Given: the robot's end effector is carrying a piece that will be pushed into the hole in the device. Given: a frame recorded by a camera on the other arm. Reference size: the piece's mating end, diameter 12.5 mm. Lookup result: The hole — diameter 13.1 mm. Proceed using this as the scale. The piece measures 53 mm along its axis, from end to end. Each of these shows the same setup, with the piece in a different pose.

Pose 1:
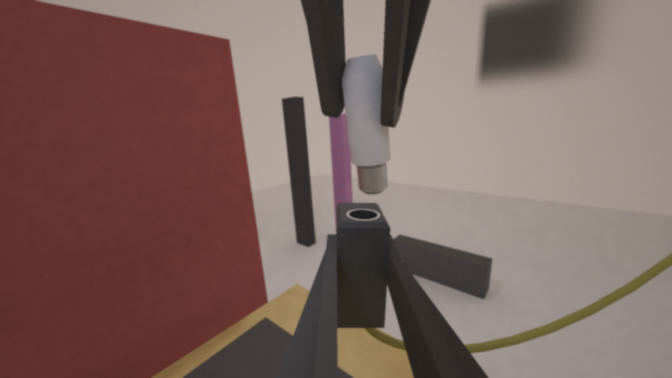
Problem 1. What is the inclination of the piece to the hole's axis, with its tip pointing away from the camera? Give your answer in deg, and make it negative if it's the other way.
8.5
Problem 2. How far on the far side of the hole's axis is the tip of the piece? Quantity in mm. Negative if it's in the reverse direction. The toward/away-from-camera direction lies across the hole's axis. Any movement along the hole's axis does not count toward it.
-2
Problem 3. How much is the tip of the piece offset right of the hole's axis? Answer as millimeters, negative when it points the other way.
4

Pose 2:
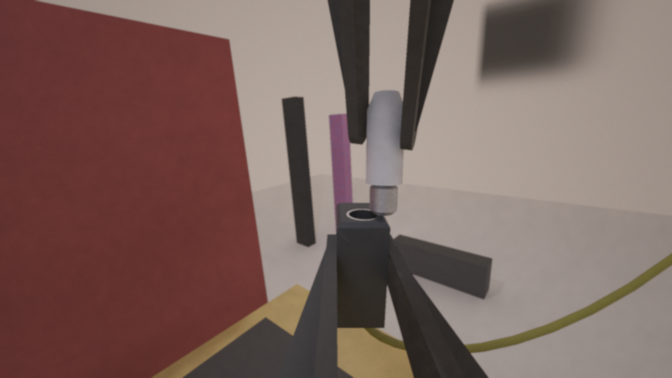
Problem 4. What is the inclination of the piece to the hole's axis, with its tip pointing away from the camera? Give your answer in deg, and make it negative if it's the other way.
-5.4
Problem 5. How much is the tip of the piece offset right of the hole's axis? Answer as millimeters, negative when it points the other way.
9

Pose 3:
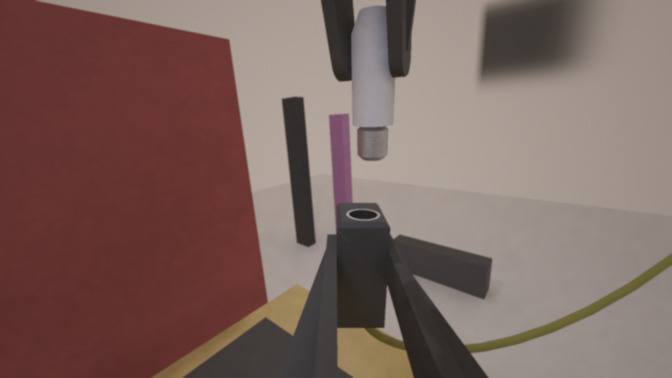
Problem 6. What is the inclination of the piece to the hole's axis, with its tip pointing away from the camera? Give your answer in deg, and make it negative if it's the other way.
6.0
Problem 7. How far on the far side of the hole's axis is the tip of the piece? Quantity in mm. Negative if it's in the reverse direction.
-3
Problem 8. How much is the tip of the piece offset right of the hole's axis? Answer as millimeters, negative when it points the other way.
3

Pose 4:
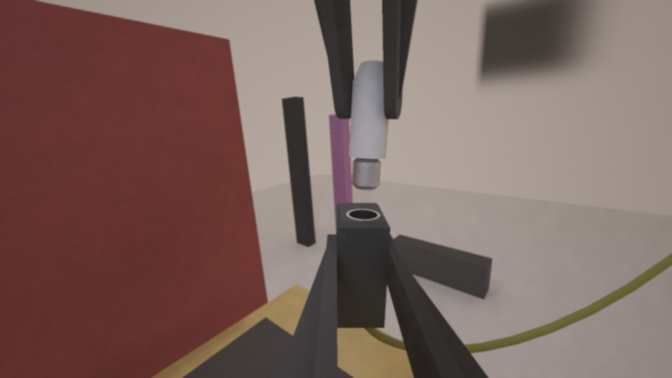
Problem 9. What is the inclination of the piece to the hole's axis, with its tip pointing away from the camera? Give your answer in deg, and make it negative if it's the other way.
-4.5
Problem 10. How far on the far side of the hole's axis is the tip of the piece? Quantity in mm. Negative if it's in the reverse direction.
2
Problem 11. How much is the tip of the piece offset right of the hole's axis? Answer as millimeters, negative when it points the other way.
1

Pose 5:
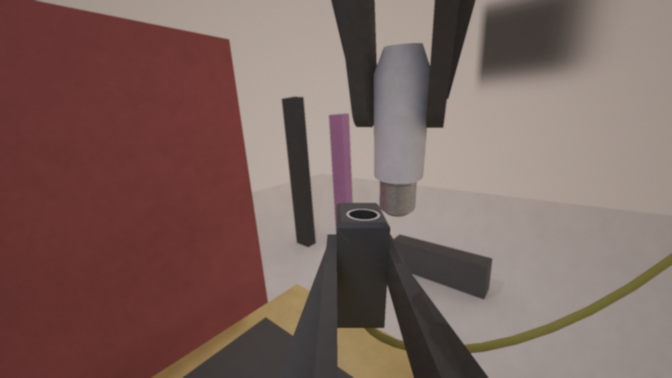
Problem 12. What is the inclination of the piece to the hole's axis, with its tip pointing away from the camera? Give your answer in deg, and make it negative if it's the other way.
10.0
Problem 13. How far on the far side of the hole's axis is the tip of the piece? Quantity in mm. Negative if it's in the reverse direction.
-21
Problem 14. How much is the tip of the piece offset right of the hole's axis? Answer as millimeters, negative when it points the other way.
13

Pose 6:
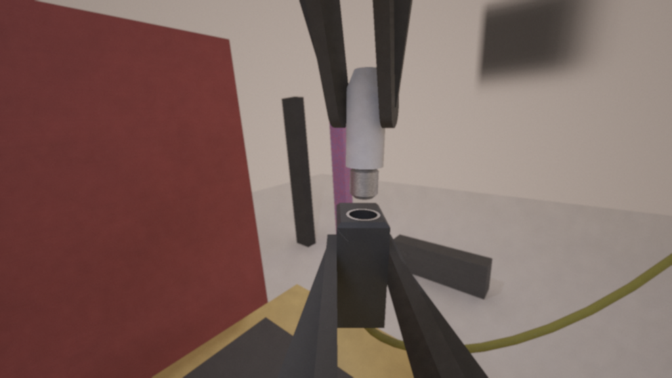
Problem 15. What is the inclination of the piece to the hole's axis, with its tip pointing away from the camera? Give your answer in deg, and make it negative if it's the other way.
0.0
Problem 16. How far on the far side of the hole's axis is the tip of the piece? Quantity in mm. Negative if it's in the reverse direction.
0
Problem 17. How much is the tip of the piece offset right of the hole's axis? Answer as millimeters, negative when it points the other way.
0

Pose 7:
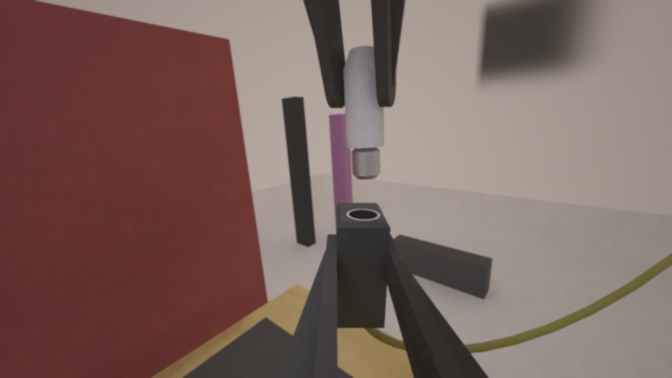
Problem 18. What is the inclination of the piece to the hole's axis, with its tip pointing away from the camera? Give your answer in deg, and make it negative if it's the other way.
-0.8
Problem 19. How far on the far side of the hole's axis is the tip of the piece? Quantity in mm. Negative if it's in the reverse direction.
3
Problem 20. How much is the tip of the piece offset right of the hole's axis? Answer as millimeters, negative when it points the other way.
1

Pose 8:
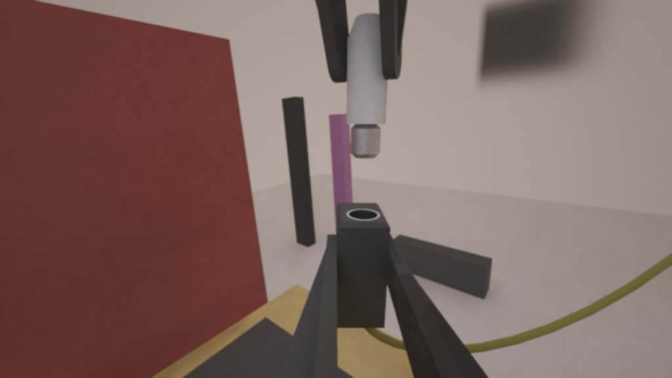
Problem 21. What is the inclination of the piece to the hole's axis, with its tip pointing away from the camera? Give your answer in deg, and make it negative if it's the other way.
0.0
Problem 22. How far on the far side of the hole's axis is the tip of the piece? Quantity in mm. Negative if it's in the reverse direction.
0
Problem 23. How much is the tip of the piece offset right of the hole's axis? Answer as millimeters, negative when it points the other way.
0
